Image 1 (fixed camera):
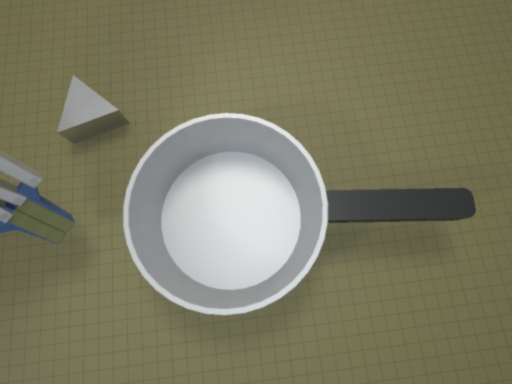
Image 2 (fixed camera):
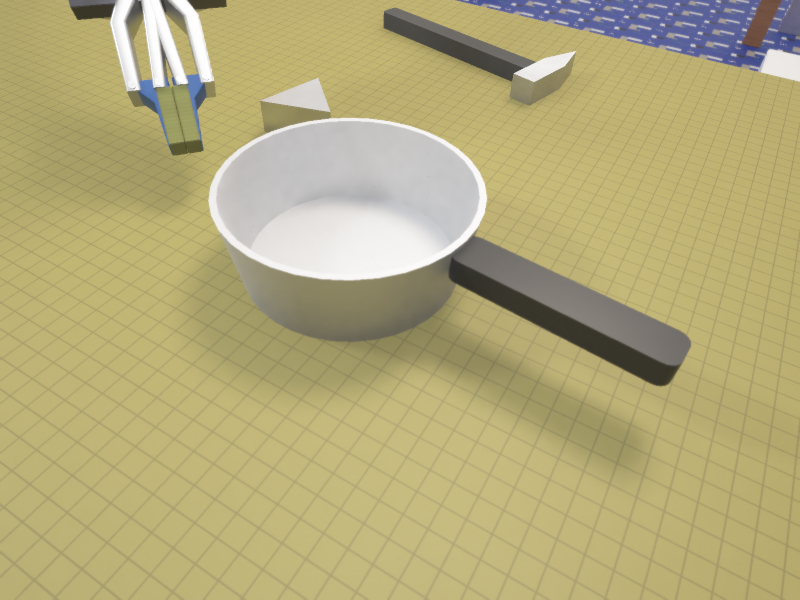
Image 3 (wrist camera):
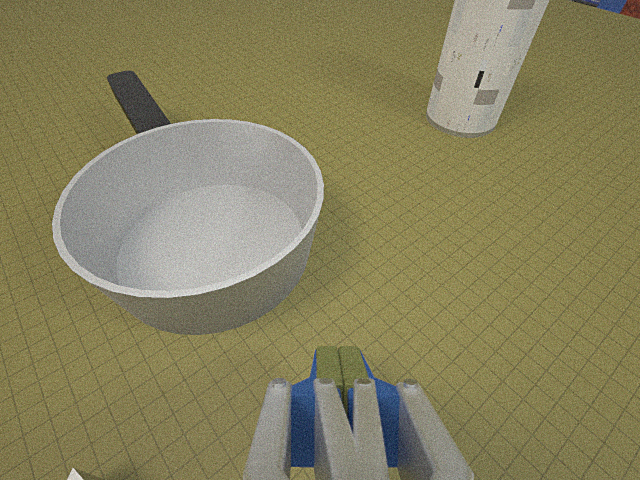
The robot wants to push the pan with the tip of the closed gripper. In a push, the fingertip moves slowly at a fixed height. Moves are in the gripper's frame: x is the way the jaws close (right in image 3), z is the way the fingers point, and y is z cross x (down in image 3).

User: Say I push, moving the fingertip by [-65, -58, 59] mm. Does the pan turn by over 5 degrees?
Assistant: No.
